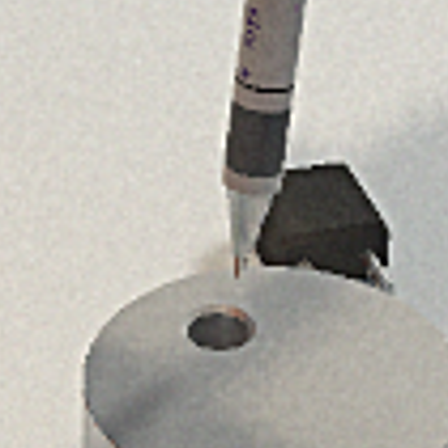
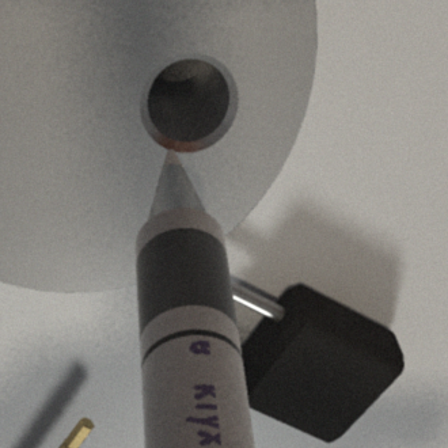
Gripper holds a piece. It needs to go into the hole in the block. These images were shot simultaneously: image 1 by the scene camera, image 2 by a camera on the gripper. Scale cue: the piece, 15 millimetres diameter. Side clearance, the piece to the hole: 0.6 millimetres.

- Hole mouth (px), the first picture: (218, 327)
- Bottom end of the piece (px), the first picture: (238, 277)
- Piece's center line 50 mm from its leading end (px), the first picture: (262, 96)
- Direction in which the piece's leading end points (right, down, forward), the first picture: [-0.10, 0.96, 0.27]
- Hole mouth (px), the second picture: (189, 104)
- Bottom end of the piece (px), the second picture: (170, 153)
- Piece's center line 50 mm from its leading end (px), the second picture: (189, 345)
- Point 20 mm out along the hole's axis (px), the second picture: (197, 147)
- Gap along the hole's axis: 16 mm
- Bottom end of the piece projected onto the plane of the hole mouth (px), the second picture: (165, 117)
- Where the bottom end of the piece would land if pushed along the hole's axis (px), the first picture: (237, 330)
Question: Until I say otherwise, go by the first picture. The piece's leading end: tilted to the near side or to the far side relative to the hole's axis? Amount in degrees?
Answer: Near side, 7 degrees
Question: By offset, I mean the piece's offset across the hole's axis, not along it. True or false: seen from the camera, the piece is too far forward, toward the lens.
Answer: True
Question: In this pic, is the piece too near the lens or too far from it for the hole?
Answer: Too near
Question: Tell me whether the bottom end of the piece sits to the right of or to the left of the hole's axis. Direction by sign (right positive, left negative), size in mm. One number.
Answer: 5
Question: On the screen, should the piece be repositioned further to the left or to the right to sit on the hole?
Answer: It should be repositioned further to the left.
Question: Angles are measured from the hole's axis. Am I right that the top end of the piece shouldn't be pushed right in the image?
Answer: Yes
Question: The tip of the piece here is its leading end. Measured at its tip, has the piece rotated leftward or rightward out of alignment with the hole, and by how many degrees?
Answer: Leftward, 6°
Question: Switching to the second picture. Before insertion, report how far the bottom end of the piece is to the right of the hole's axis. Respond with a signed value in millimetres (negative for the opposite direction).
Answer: -5
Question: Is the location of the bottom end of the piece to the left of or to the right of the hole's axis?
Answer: Left
